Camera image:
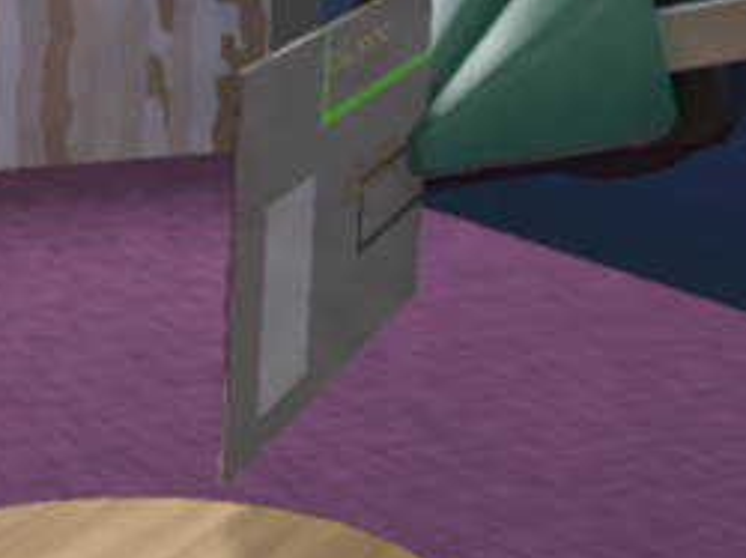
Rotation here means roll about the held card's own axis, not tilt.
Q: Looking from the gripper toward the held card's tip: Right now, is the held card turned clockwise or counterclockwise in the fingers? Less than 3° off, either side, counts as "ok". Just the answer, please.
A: Counterclockwise
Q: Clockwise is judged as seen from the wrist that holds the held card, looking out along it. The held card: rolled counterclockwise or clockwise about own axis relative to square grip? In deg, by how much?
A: Counterclockwise, 16°
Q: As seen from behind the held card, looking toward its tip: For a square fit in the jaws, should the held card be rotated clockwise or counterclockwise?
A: Clockwise
